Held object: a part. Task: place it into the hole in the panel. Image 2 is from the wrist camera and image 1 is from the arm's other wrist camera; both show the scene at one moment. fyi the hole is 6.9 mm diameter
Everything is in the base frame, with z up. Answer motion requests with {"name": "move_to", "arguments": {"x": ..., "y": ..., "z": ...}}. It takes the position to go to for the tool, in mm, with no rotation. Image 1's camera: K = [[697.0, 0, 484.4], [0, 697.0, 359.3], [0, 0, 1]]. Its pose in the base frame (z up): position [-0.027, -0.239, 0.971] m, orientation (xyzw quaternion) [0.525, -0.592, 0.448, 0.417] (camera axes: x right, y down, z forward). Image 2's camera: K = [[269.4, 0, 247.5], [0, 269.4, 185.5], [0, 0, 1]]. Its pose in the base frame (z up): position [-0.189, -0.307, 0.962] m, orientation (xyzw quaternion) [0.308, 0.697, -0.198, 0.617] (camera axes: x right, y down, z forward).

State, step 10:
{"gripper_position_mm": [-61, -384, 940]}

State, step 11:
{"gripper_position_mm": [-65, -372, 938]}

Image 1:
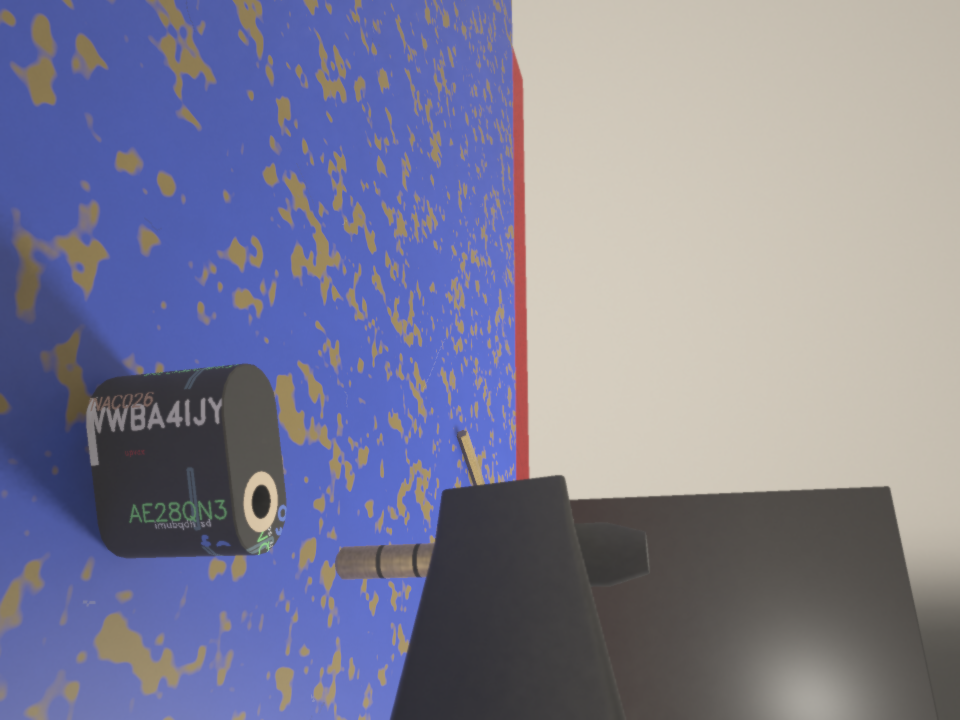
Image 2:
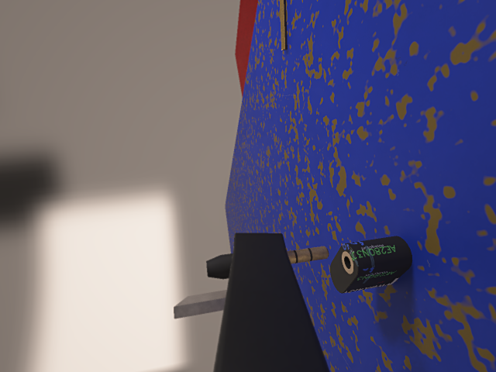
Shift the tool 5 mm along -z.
{"name": "move_to", "arguments": {"x": -65, "y": -372, "z": 933}}

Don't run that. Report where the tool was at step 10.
[-61, -384, 940]
